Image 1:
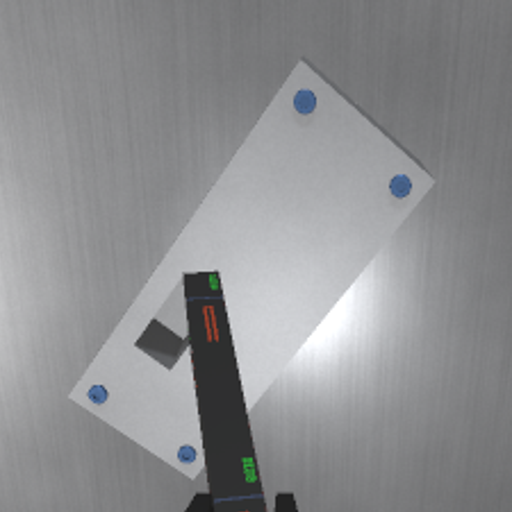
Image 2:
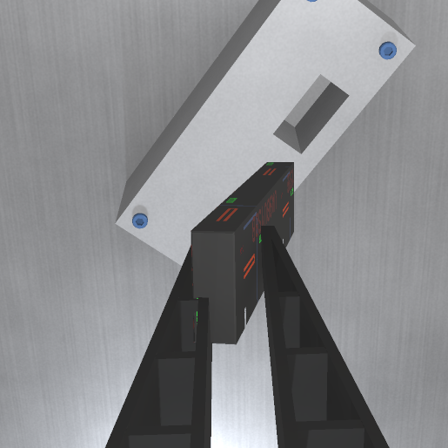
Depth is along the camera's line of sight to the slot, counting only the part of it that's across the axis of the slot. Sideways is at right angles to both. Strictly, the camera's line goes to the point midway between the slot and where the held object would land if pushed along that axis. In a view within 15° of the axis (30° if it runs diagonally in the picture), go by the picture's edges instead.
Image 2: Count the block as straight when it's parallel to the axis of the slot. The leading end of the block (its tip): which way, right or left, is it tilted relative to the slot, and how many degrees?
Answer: Right, 7.1°
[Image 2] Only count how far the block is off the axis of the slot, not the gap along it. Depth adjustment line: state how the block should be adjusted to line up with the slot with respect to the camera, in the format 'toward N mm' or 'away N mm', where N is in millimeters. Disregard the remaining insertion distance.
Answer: toward 9.0 mm
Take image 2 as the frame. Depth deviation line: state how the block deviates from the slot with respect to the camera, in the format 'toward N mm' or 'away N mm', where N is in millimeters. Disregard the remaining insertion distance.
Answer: away 9.0 mm
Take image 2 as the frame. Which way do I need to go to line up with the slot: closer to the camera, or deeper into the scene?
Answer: Closer to the camera.
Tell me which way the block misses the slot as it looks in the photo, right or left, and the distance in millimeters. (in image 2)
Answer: Left, 12.9 millimeters
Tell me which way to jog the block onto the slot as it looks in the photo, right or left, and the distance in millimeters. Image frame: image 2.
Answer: Right, 12.9 millimeters
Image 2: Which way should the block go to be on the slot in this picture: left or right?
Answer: right
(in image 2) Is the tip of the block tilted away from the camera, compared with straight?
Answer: Yes
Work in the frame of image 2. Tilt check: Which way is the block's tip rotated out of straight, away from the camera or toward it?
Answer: The tip is rotated 16.2° away from the camera.
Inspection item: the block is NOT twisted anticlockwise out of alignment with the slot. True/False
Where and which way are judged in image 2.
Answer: False
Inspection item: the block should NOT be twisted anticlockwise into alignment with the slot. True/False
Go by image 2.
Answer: True
